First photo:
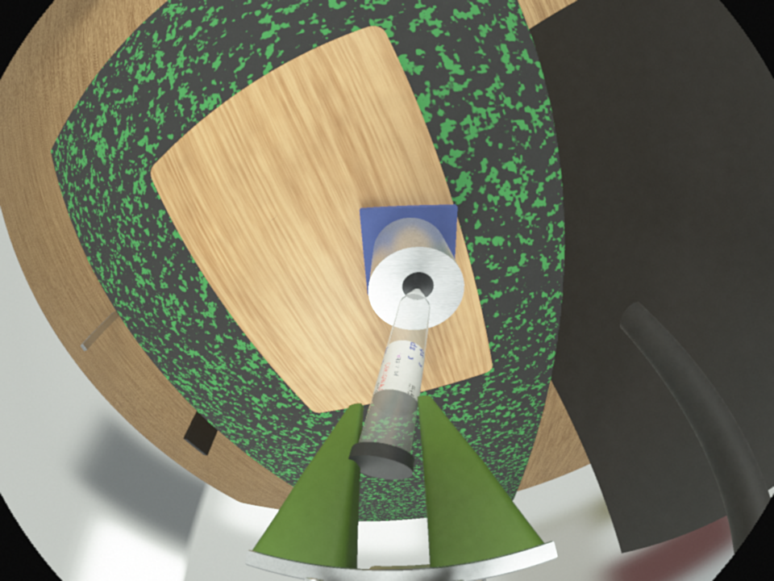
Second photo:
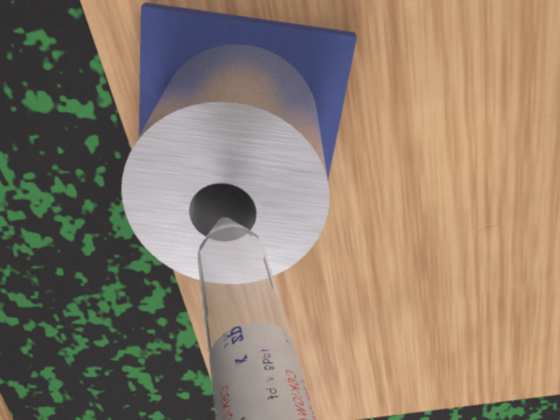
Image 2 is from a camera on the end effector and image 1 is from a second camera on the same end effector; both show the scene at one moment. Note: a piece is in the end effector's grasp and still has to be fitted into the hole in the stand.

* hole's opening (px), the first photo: [418, 286]
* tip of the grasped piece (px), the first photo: [417, 291]
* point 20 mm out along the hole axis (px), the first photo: [421, 303]
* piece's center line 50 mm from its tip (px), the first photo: [406, 346]
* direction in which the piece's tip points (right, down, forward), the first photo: [0.19, -0.52, 0.83]
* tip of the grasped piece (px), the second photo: [224, 224]
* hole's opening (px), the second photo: [222, 213]
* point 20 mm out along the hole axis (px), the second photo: [216, 248]
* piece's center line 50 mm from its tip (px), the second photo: [248, 337]
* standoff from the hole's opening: 7 mm
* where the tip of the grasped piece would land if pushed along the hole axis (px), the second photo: [226, 213]
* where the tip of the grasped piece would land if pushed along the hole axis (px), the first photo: [416, 286]
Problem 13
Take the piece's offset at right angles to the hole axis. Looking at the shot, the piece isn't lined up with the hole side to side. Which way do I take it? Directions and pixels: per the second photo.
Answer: Left
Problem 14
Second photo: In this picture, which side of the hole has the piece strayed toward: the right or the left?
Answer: It has strayed toward the right.
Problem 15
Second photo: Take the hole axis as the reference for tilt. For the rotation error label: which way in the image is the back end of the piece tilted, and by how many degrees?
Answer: Right, 11°
